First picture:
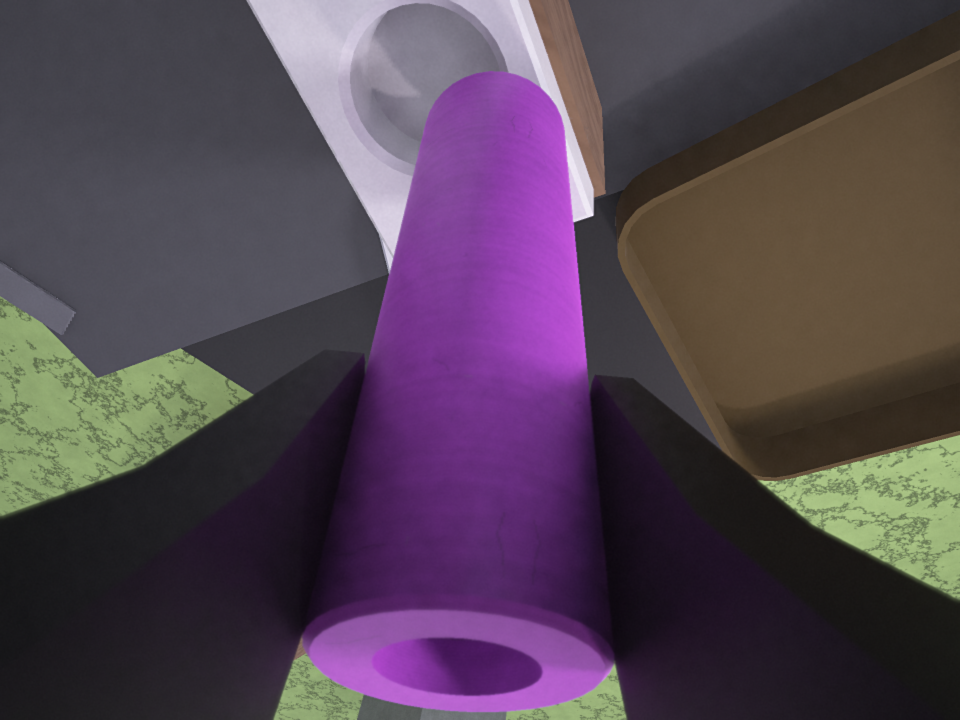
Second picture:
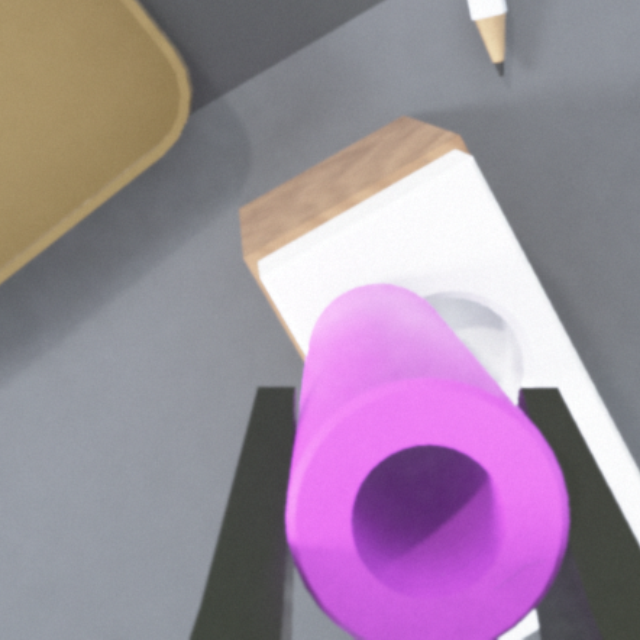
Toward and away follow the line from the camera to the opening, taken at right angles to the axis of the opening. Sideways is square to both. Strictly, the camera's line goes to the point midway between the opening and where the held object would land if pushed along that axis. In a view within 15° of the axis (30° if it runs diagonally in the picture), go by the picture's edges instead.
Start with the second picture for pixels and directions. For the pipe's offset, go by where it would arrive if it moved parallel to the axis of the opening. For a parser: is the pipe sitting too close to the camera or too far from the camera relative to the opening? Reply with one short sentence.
It is too close to the camera.
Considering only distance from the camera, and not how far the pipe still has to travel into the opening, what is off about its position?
It is too close to the camera
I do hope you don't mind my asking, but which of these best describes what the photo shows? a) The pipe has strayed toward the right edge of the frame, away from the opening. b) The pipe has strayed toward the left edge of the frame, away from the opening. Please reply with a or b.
b
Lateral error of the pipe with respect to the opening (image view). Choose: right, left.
Left
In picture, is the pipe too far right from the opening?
No
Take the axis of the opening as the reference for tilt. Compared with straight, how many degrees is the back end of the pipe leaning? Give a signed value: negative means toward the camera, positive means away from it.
-9.3°
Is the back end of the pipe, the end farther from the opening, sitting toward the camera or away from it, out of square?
Toward the camera
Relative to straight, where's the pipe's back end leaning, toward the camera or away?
It's leaning toward the camera.
